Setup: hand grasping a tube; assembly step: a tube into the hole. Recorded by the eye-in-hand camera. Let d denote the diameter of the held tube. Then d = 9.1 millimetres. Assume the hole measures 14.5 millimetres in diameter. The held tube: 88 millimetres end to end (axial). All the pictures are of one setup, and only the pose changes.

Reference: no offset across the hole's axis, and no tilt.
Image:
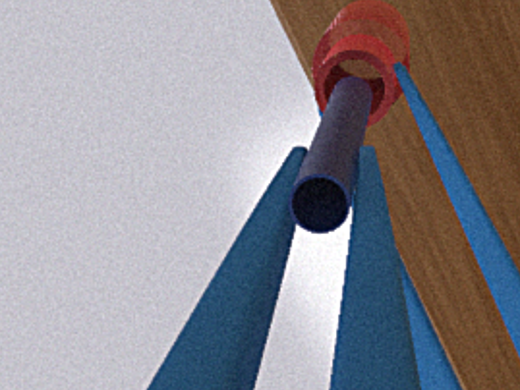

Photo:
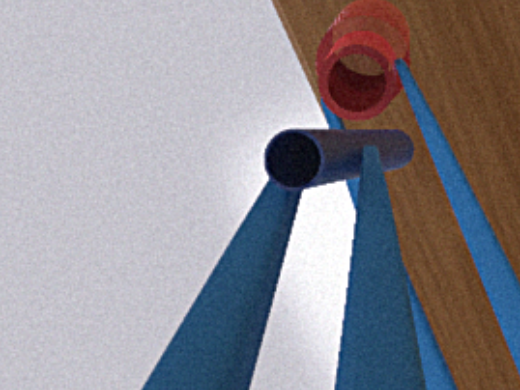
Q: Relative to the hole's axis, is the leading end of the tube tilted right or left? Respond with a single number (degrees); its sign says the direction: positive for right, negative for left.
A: +9
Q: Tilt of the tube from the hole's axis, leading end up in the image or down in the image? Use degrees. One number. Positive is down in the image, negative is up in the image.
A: +12
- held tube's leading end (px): [394, 149]
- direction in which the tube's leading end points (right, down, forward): [0.17, 0.01, 0.99]

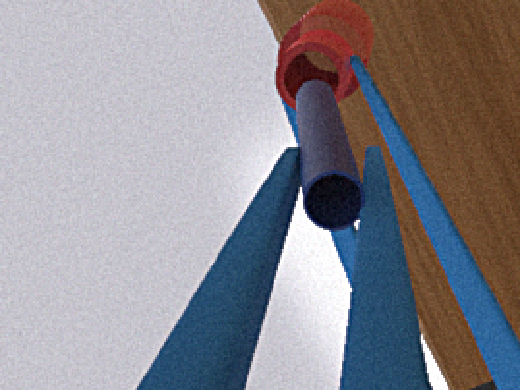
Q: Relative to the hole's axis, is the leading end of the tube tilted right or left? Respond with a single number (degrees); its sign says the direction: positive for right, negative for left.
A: -7
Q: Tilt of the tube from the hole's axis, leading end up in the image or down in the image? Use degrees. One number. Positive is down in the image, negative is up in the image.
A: +1
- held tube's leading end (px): [315, 100]
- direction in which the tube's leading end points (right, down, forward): [-0.10, -0.19, 0.98]
